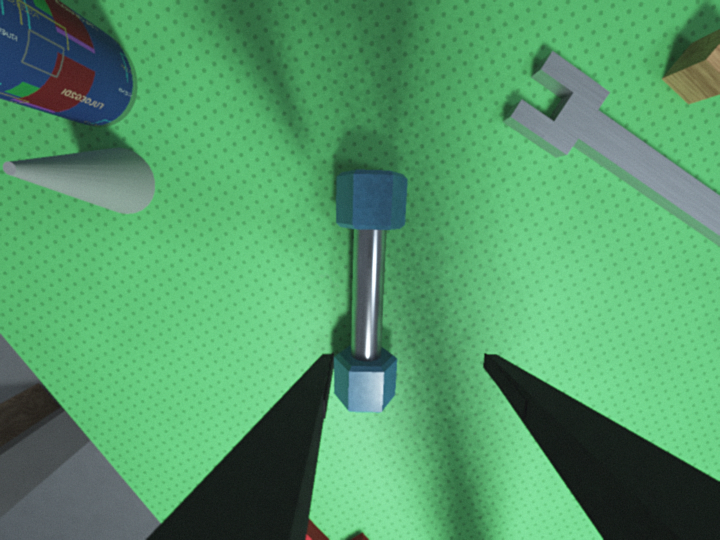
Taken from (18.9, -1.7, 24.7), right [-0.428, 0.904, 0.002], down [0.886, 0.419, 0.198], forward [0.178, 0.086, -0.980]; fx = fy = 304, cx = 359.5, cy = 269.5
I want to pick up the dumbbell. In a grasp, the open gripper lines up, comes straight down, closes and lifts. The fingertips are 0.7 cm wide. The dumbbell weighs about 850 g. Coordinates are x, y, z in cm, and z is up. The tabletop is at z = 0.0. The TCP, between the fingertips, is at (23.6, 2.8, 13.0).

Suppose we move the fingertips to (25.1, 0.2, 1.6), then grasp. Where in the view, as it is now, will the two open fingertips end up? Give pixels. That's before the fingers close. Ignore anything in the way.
(308, 291) and (387, 291)

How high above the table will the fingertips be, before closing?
1.6 cm

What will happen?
It's held firmly, and lifts cleanly.

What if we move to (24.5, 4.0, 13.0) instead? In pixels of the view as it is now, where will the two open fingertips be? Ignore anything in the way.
(351, 387) and (497, 387)

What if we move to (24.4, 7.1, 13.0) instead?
(417, 413) and (560, 414)

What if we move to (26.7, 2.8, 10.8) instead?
(312, 389) and (435, 389)

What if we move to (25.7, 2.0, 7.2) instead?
(316, 337) and (417, 337)

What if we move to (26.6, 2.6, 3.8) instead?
(325, 331) and (410, 331)

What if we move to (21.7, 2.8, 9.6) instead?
(354, 296) and (475, 296)

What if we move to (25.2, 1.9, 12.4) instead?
(301, 374) and (442, 375)
